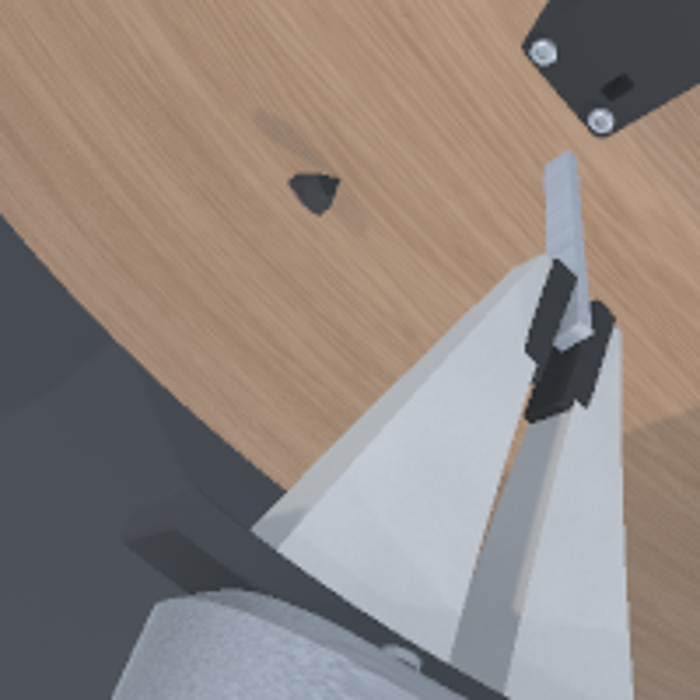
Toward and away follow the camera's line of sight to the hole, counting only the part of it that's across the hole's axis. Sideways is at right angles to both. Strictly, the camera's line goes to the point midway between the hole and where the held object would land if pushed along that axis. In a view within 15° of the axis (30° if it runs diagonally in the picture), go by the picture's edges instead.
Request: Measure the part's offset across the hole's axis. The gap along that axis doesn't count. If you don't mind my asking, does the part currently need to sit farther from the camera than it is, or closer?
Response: closer
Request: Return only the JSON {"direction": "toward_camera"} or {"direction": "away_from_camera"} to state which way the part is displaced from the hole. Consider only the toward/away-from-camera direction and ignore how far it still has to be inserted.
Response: {"direction": "away_from_camera"}
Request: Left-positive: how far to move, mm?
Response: -6.7 mm
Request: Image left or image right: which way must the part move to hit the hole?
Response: Image right
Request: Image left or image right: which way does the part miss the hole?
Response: Image left
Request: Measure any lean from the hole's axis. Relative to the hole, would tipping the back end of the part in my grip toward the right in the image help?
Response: No
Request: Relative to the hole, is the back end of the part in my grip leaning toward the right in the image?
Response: Yes
